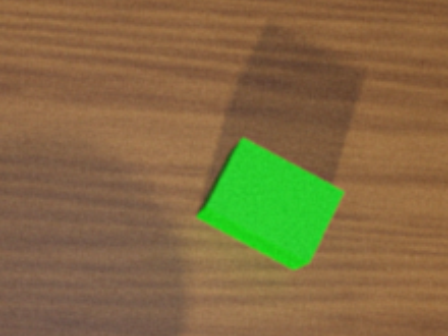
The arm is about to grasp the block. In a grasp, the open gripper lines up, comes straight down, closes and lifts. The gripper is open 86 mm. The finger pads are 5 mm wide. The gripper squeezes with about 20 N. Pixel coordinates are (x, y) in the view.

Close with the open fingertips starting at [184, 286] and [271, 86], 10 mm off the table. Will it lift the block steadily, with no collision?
Yes
